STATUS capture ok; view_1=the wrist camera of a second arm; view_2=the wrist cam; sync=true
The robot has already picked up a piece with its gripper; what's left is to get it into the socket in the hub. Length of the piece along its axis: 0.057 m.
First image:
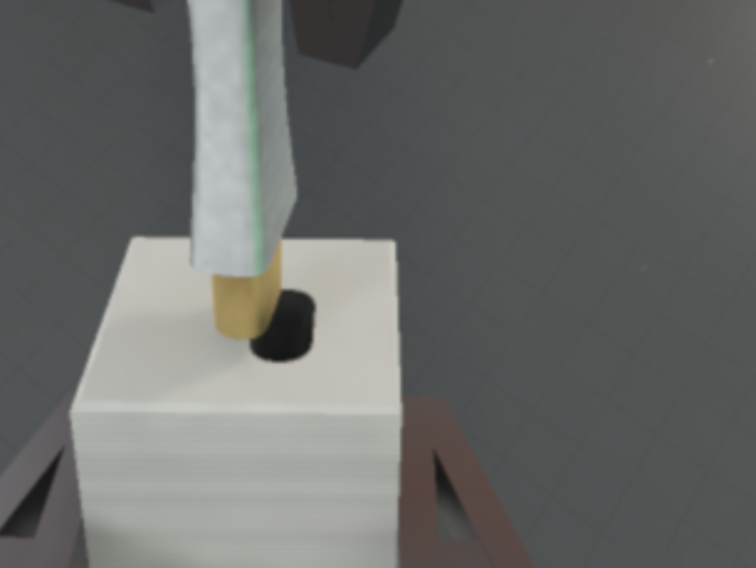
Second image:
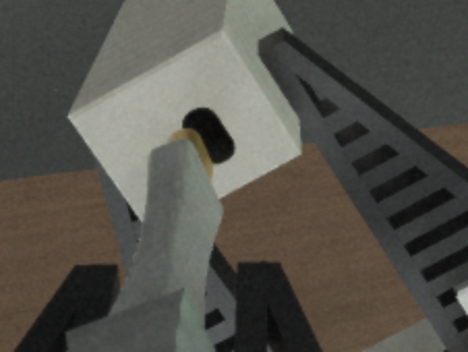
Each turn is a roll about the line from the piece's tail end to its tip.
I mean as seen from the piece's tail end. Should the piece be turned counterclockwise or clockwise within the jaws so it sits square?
Clockwise
